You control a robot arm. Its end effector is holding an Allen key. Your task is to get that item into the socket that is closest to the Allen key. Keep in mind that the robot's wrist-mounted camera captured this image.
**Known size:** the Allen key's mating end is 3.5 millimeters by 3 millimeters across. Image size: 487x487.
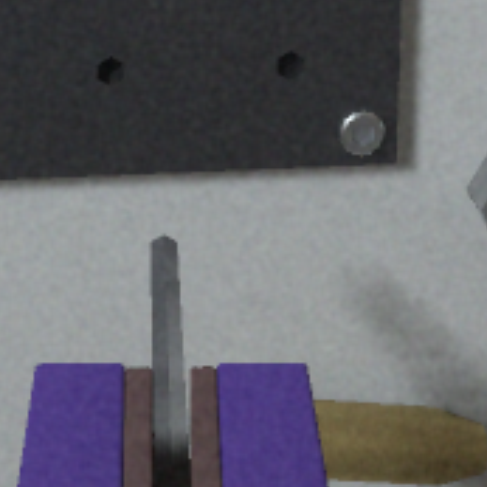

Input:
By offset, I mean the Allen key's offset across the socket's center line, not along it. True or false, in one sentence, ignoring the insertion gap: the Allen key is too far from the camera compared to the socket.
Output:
True, it is too far from the camera.

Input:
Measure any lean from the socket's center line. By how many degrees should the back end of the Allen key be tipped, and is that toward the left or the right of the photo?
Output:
5.8°, toward the right.

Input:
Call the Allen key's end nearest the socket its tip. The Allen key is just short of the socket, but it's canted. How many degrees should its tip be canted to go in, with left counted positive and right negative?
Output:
+5.8°

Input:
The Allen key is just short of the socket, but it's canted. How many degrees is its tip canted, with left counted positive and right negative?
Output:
-5.8°

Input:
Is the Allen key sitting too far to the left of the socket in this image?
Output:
No

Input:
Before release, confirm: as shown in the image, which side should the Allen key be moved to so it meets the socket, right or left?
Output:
Left
